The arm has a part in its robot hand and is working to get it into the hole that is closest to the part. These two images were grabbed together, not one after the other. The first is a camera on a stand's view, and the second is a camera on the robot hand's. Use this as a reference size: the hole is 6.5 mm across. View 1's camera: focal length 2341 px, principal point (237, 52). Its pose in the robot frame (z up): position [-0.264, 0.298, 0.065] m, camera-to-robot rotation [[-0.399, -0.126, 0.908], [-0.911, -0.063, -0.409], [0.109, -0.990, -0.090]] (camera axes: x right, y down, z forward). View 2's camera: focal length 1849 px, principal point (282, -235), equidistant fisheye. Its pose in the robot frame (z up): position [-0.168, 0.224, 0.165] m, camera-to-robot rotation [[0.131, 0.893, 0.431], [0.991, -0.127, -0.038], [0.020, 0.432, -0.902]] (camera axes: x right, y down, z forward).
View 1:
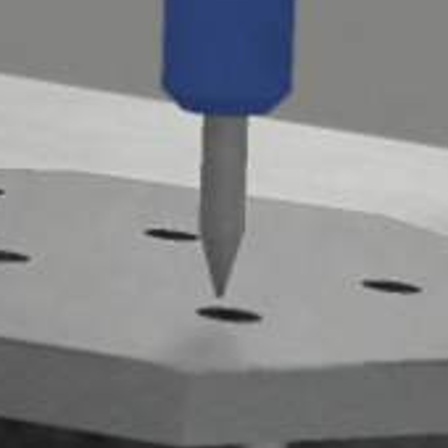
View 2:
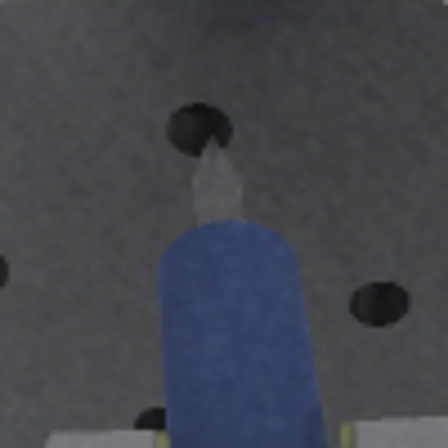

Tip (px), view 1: (219, 297)
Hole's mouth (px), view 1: (229, 314)
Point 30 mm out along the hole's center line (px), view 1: (263, 7)
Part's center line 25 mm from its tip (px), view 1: (228, 40)
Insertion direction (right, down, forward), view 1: [-0.11, 0.99, 0.09]
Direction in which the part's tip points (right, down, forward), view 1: [-0.04, 0.99, 0.12]
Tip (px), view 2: (211, 139)
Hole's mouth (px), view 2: (199, 130)
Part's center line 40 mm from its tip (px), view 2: (246, 433)
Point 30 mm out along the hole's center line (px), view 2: (193, 340)
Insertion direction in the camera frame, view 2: [-0.02, -0.43, 0.90]
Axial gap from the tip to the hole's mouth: 2 mm
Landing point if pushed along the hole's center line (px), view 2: (211, 129)
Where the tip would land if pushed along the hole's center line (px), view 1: (217, 314)
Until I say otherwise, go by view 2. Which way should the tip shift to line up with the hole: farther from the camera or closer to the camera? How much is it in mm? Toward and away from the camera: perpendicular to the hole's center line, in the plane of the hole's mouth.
0 mm
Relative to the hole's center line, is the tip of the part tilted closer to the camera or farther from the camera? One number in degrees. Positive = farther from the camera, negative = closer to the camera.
+1
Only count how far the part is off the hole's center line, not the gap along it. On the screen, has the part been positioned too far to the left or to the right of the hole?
It has been positioned too far to the right.
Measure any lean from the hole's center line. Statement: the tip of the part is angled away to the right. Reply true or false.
false
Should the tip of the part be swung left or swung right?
It should be swung right.
